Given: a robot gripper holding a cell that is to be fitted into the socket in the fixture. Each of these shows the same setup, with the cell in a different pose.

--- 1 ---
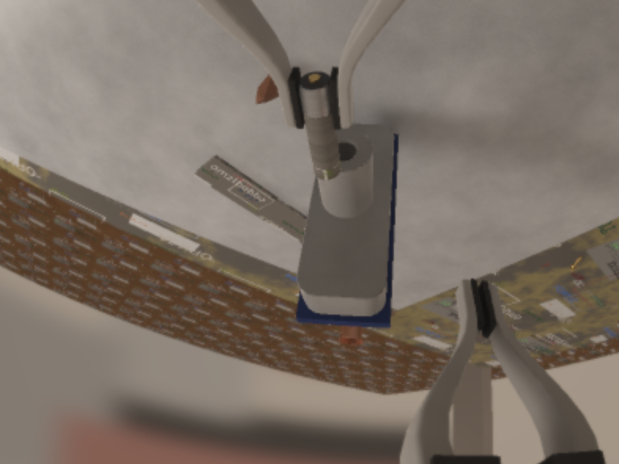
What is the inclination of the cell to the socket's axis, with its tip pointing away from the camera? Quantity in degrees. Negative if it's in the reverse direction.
1
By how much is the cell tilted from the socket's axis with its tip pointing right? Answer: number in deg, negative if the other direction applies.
0
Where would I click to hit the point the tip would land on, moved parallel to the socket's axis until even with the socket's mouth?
(327, 173)
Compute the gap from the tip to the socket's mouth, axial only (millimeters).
1.9 mm

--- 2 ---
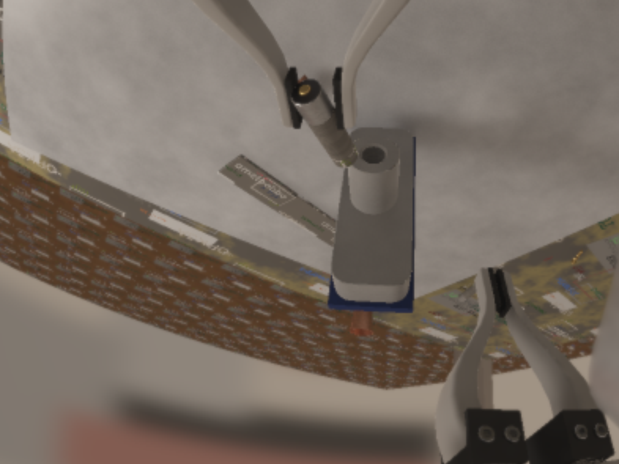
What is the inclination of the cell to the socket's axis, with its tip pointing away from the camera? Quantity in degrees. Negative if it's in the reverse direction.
13
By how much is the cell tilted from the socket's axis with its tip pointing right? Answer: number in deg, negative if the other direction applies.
13
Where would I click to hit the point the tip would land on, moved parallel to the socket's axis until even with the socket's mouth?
(348, 186)
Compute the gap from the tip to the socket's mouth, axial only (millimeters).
19.5 mm

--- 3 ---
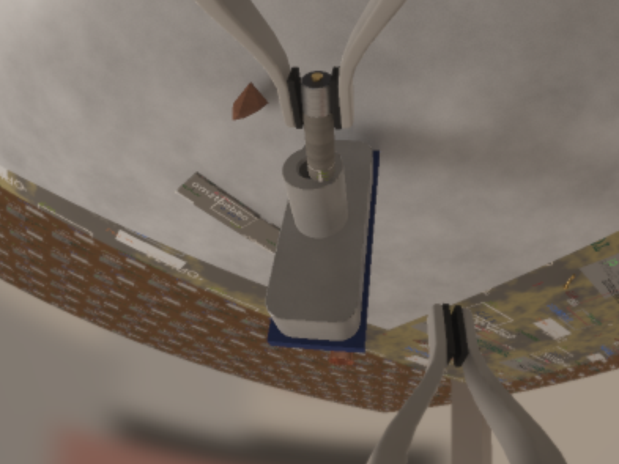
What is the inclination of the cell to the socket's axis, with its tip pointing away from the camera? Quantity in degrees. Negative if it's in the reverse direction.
2
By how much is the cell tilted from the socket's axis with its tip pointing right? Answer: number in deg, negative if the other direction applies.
-3
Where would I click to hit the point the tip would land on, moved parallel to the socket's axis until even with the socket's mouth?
(321, 172)
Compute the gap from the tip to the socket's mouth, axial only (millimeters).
0.5 mm

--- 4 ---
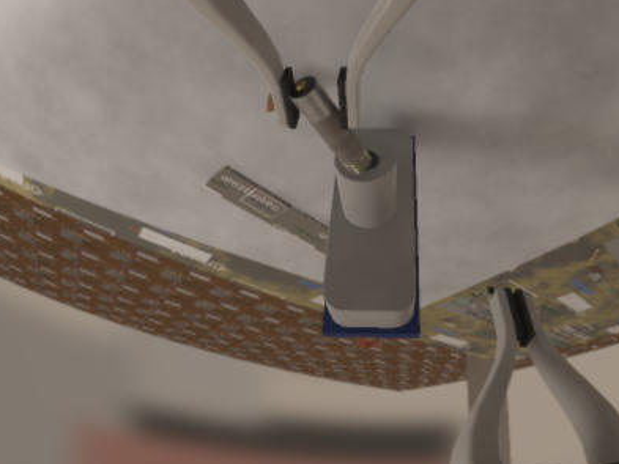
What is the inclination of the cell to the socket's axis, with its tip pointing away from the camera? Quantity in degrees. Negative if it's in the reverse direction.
3
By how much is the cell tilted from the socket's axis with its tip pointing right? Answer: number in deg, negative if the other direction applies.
20
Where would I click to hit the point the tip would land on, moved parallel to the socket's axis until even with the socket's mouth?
(359, 166)
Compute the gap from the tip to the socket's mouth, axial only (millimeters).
1.8 mm

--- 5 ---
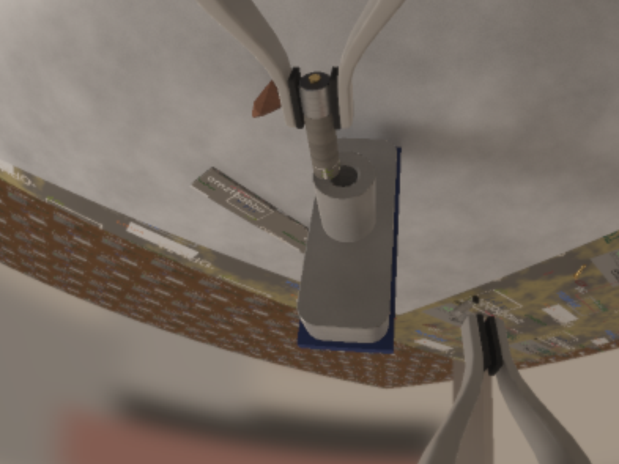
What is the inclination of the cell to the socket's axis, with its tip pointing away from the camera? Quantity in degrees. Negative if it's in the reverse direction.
0
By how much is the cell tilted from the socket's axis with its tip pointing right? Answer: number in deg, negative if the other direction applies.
0
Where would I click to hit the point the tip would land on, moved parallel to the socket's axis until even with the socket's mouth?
(327, 173)
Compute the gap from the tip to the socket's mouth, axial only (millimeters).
2.0 mm

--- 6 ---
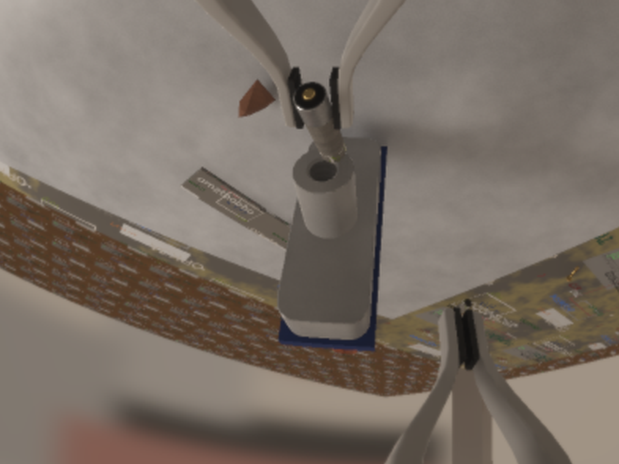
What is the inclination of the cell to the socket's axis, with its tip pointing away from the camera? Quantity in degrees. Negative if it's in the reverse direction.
20
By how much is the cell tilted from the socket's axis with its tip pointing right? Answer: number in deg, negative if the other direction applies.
7
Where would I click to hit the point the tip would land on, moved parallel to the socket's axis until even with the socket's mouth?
(334, 155)
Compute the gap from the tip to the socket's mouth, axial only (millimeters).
2.9 mm

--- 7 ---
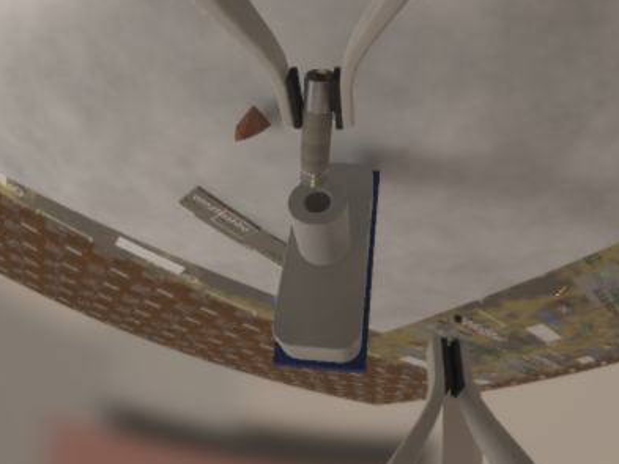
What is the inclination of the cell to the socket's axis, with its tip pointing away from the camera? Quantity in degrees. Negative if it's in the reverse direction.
-8
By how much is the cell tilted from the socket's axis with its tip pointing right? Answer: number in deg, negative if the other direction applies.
-9
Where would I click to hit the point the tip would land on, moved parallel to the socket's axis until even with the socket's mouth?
(317, 200)
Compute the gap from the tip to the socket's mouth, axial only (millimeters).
13.2 mm

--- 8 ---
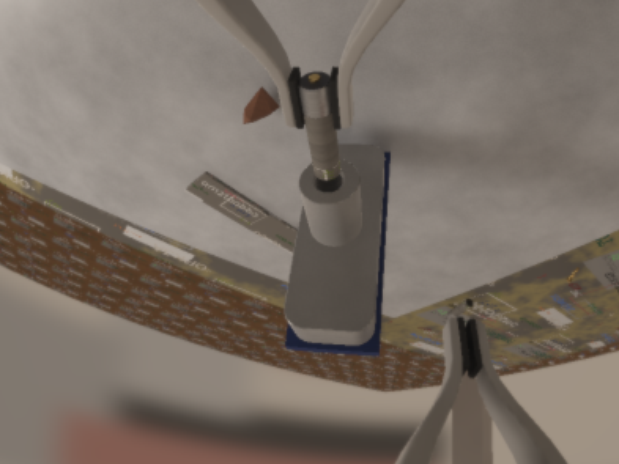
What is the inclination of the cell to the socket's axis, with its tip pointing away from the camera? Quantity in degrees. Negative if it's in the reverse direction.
0
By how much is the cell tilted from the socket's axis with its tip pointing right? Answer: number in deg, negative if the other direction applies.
0
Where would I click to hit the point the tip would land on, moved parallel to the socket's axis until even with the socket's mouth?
(328, 179)
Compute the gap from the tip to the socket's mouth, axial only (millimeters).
5.7 mm
